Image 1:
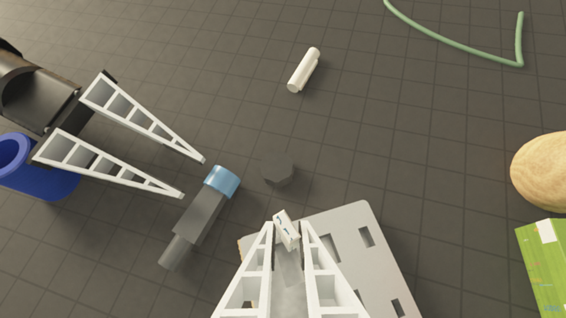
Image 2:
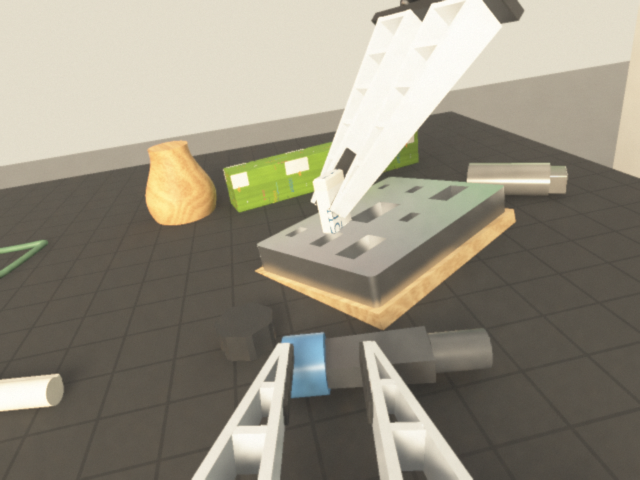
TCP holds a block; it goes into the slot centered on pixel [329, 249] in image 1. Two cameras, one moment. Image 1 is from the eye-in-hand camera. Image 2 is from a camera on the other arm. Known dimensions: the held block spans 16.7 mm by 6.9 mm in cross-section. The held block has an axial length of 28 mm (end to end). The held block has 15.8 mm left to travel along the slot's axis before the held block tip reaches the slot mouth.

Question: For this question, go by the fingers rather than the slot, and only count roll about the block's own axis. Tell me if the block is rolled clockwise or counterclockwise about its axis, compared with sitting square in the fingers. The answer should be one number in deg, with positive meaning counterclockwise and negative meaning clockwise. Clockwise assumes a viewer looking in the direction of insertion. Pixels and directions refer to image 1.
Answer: 30

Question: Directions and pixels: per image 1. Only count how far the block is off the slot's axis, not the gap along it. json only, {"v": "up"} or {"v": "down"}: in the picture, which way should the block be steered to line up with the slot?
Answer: {"v": "down"}

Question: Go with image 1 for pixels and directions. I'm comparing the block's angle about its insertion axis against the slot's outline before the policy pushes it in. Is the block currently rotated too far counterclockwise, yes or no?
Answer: Yes.

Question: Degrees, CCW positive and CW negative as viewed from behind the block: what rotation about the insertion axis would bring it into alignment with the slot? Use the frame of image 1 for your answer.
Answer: -14°
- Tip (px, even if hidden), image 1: [286, 237]
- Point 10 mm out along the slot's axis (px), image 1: [331, 246]
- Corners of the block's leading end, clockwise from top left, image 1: [276, 228], [283, 224], [296, 245], [289, 250]
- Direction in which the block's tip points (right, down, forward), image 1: [0.01, 0.46, 0.89]
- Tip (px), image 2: [337, 227]
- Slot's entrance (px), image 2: [326, 238]
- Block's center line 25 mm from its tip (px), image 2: [328, 179]
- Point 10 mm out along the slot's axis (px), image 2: [323, 222]
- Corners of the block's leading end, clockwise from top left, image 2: [326, 233], [340, 221], [349, 221], [335, 233]
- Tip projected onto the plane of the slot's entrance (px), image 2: [343, 255]
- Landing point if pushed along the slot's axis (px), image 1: [286, 242]

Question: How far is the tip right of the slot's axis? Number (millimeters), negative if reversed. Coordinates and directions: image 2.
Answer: 7
